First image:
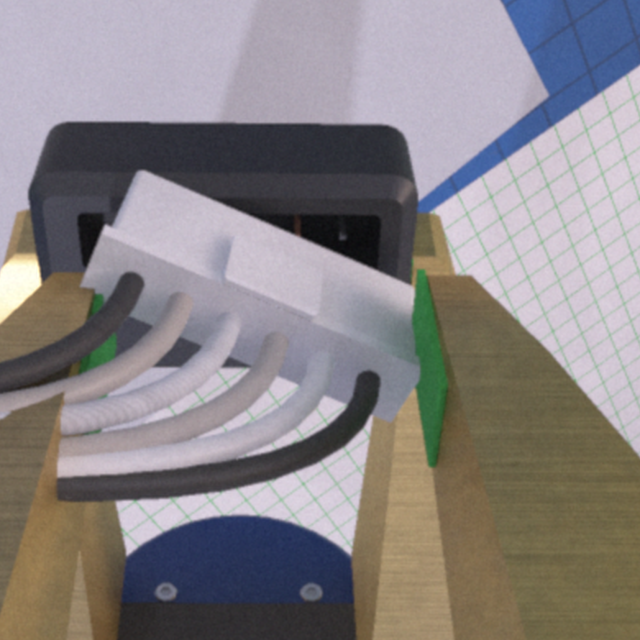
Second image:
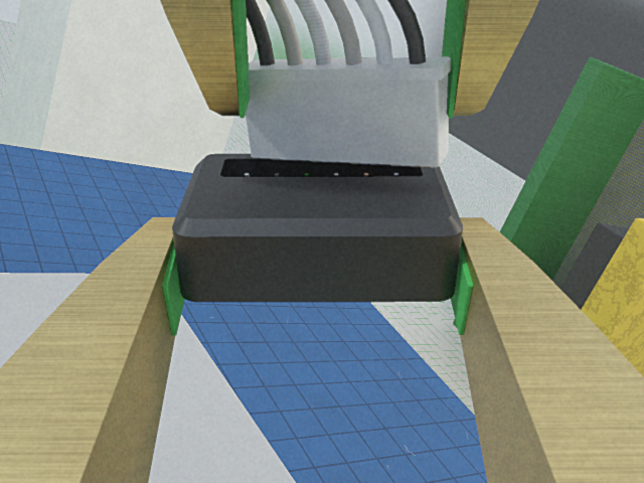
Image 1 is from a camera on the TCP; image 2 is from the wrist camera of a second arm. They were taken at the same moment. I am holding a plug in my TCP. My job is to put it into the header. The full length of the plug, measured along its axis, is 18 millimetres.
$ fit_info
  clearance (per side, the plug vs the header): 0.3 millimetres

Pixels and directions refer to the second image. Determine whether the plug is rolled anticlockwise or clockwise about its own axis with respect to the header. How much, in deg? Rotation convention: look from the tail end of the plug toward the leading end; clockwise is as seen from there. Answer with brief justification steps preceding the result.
Across its leading end, its midline runs from [259, 151] to [444, 160]
Matched to the header, that would run from [248, 164] to [445, 146]
So it's rolled about 23° clockwise
Answer: Clockwise, 23°
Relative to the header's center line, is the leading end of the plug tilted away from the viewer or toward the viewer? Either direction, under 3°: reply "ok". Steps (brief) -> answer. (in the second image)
If it were straight, the plug would be seen about 67° from end-on
It's seen about 71° from end-on
Its tail end leans 71 - 67 = 4° away from the viewer, so its leading end points toward the viewer
Answer: Toward
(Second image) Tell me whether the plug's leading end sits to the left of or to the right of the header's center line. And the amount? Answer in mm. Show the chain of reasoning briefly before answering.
Leading end at [346, 155], header at [321, 167]
Gap along the axis ≈ 2.5 mm
Pushed straight in, it lands at [346, 167]
Its miss has a component of 24.8 px to the right
Scale that way ≈ 5.01 px/mm
Offset = 24.8 / 5.01 = 5.0 mm
Answer: Right, 5.0 mm
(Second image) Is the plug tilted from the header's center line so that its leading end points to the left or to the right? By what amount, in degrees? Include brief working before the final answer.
Leading end at [346, 155]
10 mm back along its center line: [342, 106]
If it were straight, that would be at [347, 106]
The difference has a component of 5.1 px to the left
At about 5.25 px/mm, that's 5.1 / 5.25 = 1.0 mm
Its tail end leans asin(1.0 / 10) = 6° that way, so its leading end points to the right
Answer: Right, 6°
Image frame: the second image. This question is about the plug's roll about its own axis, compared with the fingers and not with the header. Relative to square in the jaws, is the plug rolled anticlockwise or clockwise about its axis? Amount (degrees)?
Clockwise, 23°
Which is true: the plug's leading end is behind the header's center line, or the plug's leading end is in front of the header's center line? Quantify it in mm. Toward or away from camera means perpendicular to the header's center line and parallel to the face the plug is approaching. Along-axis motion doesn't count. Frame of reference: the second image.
Behind, 0.1 mm
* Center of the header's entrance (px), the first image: [229, 242]
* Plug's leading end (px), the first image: [267, 253]
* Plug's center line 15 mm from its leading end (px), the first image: [255, 317]
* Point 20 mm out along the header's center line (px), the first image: [224, 338]
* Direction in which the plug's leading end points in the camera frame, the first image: [0.09, -0.54, 0.84]
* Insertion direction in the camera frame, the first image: [-0.01, -0.60, 0.80]
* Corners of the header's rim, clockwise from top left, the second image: [225, 158], [417, 158], [423, 176], [219, 176]
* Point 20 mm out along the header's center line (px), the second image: [321, 67]
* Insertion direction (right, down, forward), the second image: [0.00, 0.86, 0.51]
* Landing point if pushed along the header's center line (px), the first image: [267, 243]
